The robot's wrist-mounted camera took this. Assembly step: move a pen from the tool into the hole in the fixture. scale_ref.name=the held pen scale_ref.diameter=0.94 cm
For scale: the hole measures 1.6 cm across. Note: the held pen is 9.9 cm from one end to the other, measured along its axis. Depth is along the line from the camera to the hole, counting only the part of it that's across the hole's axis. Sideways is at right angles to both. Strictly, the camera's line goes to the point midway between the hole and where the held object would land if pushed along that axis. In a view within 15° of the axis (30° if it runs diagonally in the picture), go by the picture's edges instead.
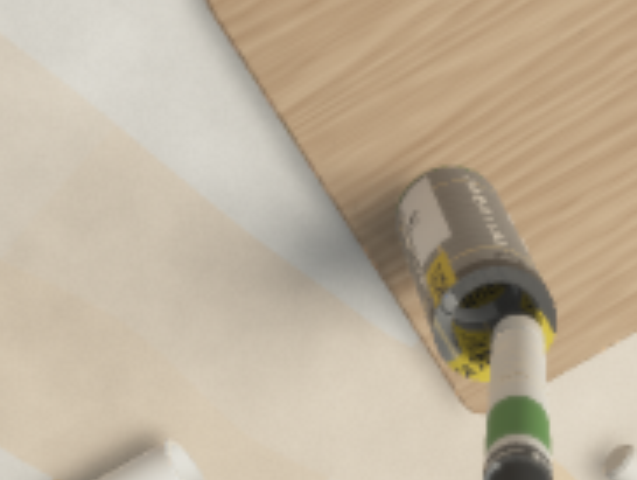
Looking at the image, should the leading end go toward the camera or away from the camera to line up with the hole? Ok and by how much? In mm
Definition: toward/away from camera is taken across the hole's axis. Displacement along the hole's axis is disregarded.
Toward, 2 mm
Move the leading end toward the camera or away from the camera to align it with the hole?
Toward
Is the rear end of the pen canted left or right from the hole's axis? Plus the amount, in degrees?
Left, 6.0 deg
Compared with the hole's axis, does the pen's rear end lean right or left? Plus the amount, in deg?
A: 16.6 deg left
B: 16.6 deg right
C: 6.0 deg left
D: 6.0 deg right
C
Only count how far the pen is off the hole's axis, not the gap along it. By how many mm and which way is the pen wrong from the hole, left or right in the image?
3 mm right
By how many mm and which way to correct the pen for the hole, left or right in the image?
3 mm left
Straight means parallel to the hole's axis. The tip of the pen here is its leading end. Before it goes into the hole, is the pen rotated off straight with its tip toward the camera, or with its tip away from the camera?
It's rotated with its tip away from the camera.
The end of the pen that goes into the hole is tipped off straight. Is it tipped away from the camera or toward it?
away
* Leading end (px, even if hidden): (517, 338)
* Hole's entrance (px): (495, 325)
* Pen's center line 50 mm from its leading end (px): (517, 422)
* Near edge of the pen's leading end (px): (510, 320)
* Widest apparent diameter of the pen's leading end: 41 px
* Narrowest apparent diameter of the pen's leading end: 39 px
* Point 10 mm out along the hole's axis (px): (505, 348)
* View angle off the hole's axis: 26.7 deg
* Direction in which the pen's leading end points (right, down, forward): [0.00, -0.33, 0.94]
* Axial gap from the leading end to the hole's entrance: 4 mm
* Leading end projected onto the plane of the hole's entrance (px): (514, 330)
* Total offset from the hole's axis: 4 mm
